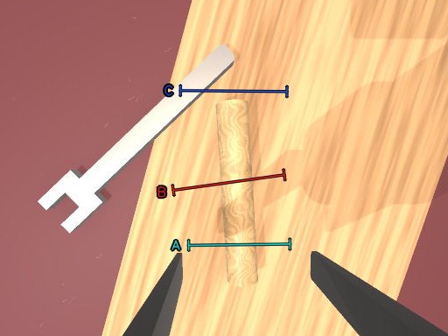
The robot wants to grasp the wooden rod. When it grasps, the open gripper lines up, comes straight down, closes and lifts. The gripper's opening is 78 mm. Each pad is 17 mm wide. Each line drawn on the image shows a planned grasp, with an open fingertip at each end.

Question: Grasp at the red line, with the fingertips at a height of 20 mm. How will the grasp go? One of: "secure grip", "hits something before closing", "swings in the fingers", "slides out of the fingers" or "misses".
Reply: slides out of the fingers
